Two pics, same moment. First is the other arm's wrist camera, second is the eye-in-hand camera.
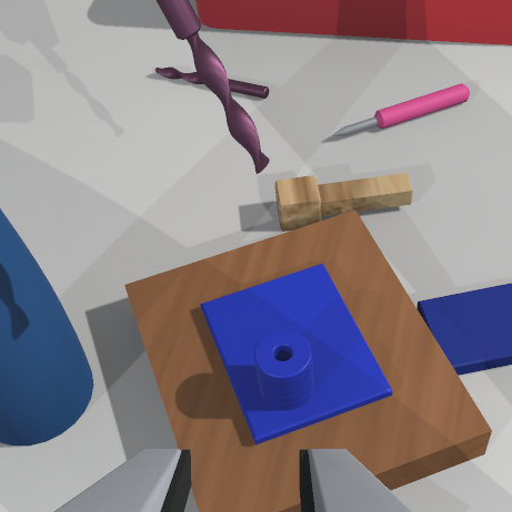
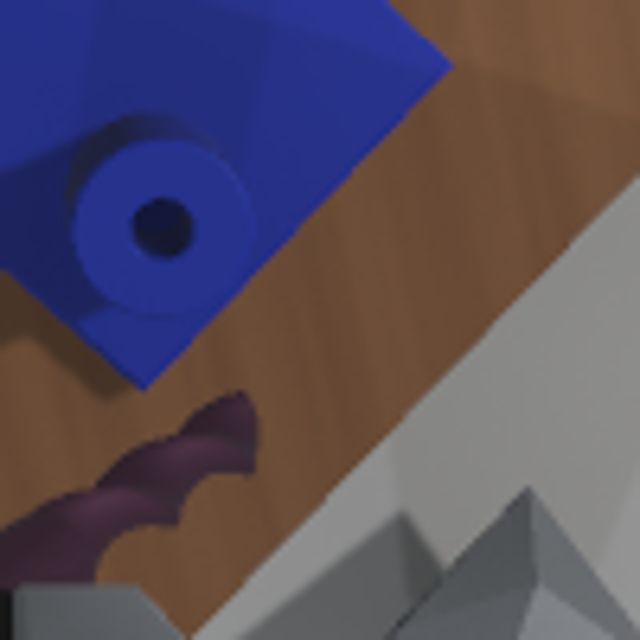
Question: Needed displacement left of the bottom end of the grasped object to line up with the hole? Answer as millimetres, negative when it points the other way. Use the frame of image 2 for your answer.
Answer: 1
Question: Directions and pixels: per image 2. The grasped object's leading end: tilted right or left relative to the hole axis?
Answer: right
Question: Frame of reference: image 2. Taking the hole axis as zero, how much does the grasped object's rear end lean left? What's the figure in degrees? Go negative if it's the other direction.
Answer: 24
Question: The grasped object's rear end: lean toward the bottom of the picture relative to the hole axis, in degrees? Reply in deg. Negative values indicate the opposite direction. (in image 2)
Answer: -1
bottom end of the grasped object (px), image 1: (262, 166)
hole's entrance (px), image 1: (282, 352)
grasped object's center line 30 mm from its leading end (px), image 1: (196, 43)
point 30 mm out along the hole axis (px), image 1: (274, 289)
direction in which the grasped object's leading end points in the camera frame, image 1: [0.43, 0.68, 0.59]
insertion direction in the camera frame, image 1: [0.08, 0.58, 0.81]
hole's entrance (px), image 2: (161, 230)
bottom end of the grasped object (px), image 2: (242, 431)
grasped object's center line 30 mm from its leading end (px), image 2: (65, 547)
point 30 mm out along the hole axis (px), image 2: (183, 295)
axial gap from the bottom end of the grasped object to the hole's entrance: 74 mm
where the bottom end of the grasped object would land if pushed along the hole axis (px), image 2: (171, 230)
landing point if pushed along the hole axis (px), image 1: (285, 353)
